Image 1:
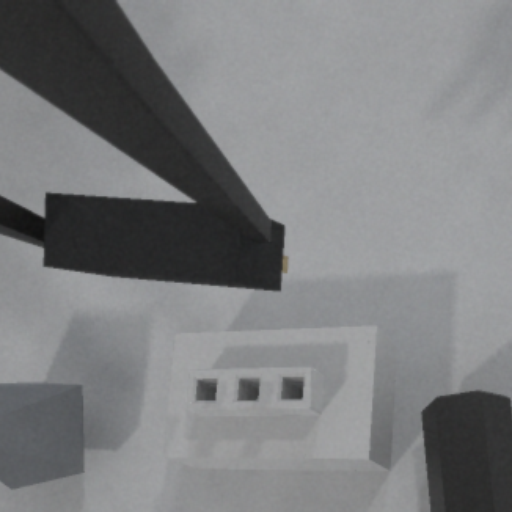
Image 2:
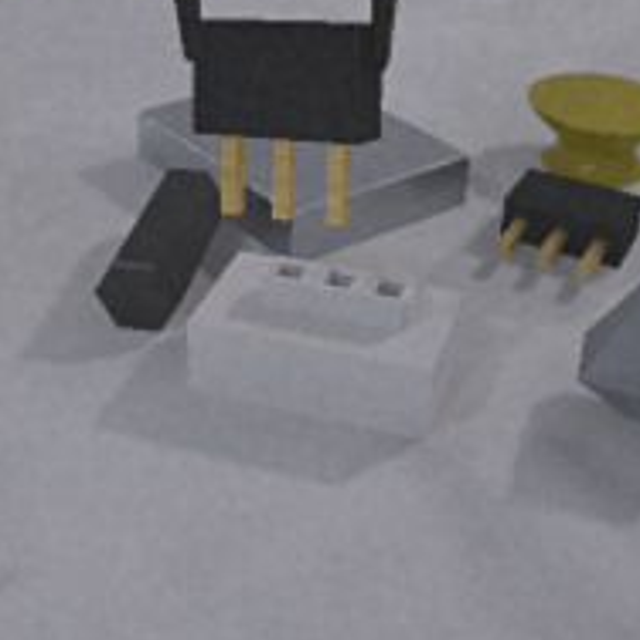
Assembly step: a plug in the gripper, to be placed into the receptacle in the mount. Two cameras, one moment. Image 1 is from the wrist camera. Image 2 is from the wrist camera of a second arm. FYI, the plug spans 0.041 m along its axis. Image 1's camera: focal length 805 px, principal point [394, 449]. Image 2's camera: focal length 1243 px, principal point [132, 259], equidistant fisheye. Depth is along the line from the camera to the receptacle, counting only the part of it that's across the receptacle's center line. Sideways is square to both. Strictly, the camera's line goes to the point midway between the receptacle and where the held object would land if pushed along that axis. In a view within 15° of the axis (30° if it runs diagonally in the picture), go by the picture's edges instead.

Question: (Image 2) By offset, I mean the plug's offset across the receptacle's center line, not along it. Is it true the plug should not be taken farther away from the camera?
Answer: No

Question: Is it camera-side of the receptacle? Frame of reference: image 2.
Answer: Yes.

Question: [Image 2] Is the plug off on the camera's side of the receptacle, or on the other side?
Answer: the camera's side

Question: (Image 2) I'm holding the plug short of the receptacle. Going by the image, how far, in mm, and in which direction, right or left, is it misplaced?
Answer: 12.5 mm, left

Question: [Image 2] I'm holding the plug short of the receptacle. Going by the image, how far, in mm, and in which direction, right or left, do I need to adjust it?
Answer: 12.5 mm, right

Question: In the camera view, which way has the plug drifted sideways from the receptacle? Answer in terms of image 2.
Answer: To the left

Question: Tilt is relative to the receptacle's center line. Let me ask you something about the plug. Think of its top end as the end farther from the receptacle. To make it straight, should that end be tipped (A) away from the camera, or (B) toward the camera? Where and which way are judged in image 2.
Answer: B
